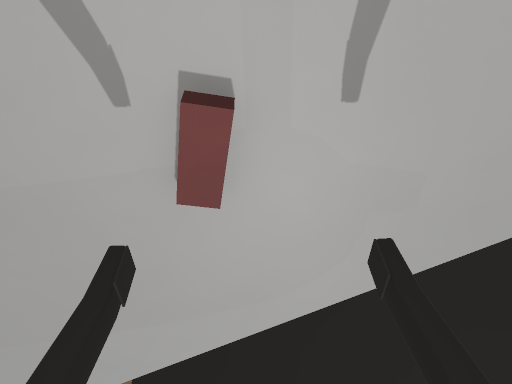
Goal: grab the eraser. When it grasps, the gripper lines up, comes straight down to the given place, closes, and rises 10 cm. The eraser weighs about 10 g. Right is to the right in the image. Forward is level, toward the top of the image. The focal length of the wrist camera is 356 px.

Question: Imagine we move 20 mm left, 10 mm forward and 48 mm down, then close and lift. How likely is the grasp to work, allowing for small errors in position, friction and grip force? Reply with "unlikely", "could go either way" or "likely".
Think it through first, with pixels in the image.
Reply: Open fingertips: (109, 161) and (302, 157)
Their height above the table: 7 mm
Way in: clear.
The fingers overlap it by 4 mm from their tips.
Width at the pads: 22 mm
Once gripped, the pads press on it head-on.
Weight: about 10 g
Center of mass: (203, 154), 2 mm horizontally from the middle of where it's gripped
The pads can hold that.
Answer: likely

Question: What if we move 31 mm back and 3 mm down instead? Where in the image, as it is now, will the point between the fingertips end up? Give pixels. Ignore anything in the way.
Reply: (252, 298)

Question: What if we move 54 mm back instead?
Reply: (252, 333)

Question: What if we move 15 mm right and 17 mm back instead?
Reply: (289, 281)
